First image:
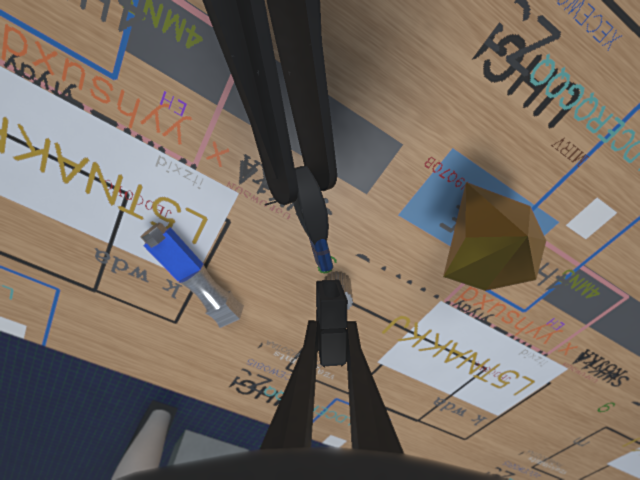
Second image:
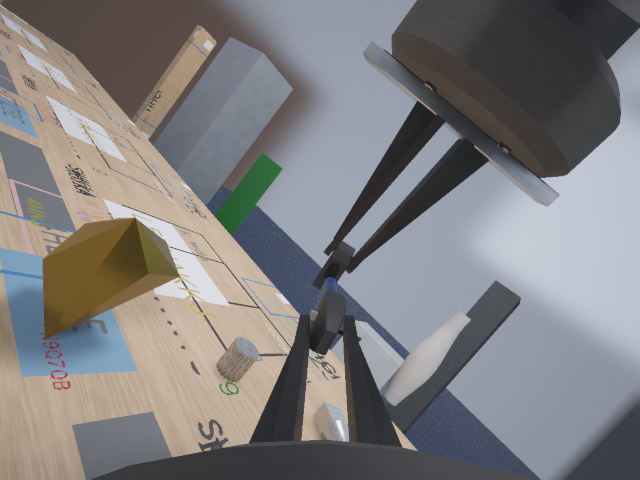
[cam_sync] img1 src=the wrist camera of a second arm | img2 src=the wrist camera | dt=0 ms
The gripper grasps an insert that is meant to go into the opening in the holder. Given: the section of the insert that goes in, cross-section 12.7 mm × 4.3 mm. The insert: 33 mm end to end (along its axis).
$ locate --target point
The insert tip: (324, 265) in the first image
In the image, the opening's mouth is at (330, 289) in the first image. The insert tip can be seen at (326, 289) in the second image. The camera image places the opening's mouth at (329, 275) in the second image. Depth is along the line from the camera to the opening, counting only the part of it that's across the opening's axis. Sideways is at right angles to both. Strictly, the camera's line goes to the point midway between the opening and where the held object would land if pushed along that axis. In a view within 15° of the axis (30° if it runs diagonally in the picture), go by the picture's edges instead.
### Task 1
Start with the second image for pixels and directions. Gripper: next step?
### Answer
Swing the insert's back end 14 degrees left, pivoting on its tip. Twist it 7 degrees clockwise, as seen from its back end. Move the insert 2 mm left and 3 mm to the near side. Then push it straight in.
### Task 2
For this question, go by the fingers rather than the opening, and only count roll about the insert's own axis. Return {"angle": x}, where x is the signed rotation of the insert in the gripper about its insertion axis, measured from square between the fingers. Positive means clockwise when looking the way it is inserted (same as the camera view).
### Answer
{"angle": 23}
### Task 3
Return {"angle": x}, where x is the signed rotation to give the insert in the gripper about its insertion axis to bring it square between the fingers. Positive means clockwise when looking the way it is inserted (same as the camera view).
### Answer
{"angle": -23}
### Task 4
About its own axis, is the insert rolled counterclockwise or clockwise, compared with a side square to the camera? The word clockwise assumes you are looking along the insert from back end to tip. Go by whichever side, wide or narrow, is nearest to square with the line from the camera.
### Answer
clockwise
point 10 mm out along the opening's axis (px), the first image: (330, 260)
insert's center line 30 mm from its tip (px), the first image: (300, 176)
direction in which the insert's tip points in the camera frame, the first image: [0.24, 0.93, 0.28]
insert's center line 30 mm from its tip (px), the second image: (325, 337)
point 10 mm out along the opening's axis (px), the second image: (324, 284)
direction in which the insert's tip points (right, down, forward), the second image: [0.03, -0.39, 0.92]
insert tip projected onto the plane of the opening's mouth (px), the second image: (330, 282)
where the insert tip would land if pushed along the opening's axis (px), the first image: (324, 286)
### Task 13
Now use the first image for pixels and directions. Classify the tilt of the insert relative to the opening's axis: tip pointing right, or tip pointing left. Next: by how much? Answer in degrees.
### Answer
right, 14 degrees
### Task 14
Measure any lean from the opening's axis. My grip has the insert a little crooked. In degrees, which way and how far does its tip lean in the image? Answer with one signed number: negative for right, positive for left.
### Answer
-14°
